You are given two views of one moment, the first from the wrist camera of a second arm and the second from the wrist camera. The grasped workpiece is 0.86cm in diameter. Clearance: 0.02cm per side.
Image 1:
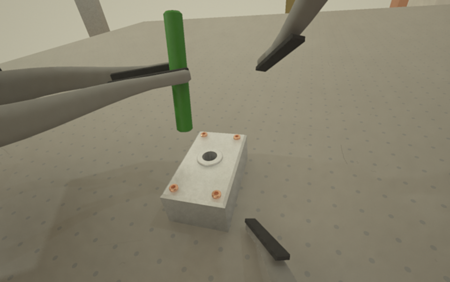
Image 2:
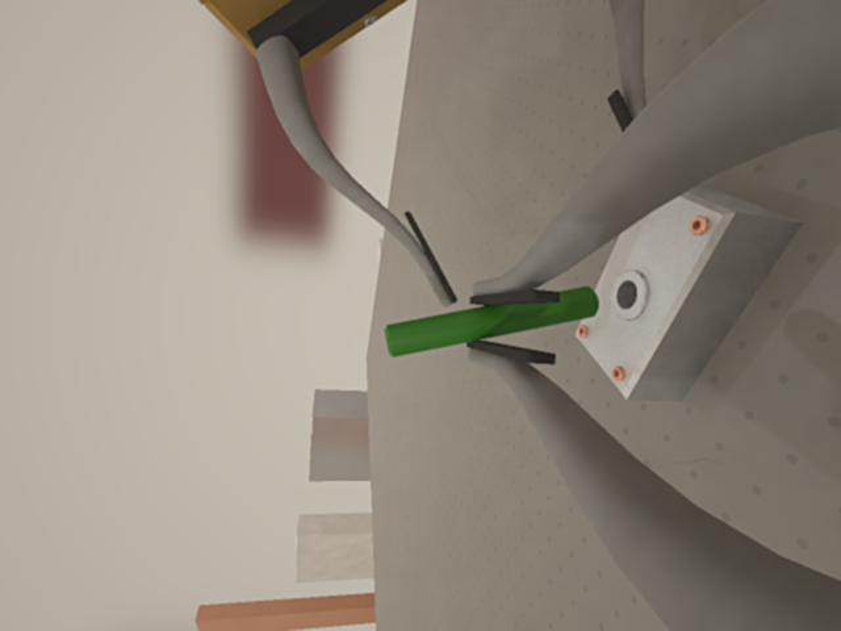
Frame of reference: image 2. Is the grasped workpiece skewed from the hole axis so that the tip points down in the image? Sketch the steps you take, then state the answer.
Tip at (592, 300)
50 mm back along its center line: (408, 337)
If it were straight, that would be at (408, 284)
The difference has a component of 54.3 px down in the image
At about 4.01 px/mm, that's 54.3 / 4.01 = 13.5 mm
Its back end leans asin(13.5 / 50) = 16° that way, so its tip points up in the image
Answer: No

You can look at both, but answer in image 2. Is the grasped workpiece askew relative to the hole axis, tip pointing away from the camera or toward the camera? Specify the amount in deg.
Toward, 6 deg

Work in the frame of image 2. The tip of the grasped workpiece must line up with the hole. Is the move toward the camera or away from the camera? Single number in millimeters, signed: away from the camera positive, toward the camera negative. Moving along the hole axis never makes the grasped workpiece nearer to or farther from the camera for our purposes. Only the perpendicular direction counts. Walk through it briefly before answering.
Image 2: tip at (592, 300), hole at (626, 294)
Image 1: tip at (185, 130), hole at (209, 156)
Let g be the gap along the axis, d the offset away from image 2's camera, and s the offset downward in image 2
s ≈ 2.6 mm
In image 2 it looks 7.9 mm out along the axis: 0.78 g + 0.62 d - 0.01 s = 7.9
In image 1 it looks -10.7 mm across the axis (right is positive): 1.0 d - 0.04 s = -10.7
Solving: g = 18.6 mm, d = -10.6 mm
Answer: 10.6
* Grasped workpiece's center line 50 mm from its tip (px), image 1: (174, 26)
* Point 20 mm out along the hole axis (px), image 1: (204, 127)
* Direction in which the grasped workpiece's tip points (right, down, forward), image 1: [0.04, 0.94, 0.34]
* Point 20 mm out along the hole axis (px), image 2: (567, 289)
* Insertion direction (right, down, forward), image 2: [0.97, 0.07, 0.21]
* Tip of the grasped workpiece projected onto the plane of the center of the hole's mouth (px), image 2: (652, 306)
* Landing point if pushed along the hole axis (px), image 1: (191, 156)

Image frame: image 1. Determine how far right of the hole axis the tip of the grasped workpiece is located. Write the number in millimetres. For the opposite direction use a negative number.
-10.6

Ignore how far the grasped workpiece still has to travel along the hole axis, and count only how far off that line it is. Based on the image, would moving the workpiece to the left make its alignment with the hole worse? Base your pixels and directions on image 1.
Yes

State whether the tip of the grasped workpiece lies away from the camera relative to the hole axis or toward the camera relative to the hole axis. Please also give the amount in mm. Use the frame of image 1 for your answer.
Away, 2.7 mm

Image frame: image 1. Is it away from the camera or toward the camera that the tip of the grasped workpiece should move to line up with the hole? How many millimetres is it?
Toward, 2.7 mm
